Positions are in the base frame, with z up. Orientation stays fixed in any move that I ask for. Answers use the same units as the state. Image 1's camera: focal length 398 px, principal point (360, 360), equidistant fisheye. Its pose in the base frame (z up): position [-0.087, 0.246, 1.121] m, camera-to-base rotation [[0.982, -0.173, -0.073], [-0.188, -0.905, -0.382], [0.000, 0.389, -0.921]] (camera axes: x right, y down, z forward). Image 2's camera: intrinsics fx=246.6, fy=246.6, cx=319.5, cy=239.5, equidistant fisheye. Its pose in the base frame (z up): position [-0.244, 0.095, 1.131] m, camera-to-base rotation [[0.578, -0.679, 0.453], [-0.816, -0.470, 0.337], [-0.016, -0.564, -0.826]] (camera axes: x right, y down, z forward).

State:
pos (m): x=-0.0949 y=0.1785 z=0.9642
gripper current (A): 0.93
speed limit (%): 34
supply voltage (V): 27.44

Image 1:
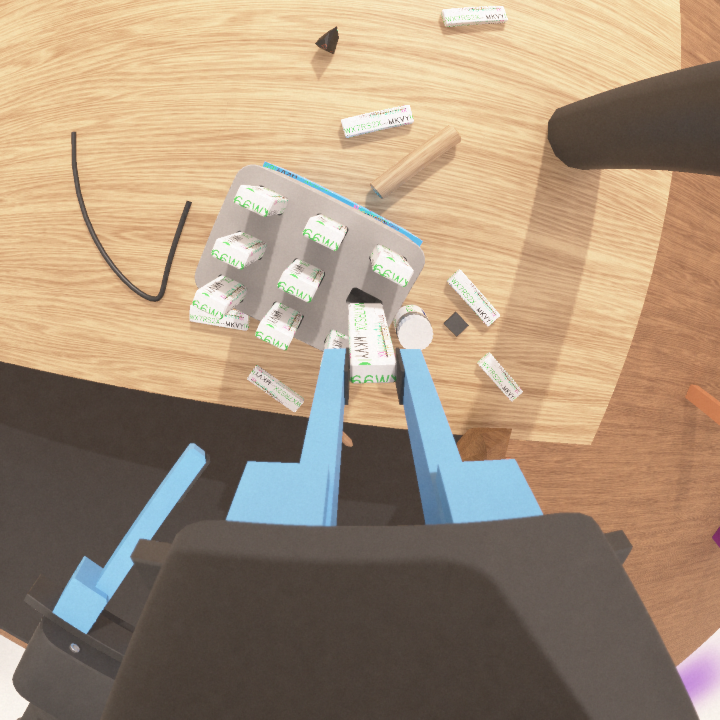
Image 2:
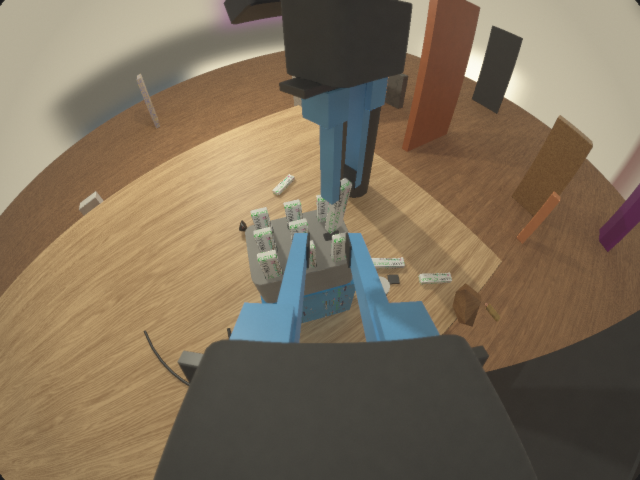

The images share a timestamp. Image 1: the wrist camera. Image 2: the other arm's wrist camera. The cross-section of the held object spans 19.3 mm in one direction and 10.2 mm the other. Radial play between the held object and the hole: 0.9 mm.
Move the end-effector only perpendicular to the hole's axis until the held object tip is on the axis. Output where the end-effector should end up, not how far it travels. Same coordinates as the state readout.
x=-0.0950 y=0.1792 z=0.9642
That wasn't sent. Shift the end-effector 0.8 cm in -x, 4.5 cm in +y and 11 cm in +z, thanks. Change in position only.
x=-0.0080 y=0.0450 z=0.1100
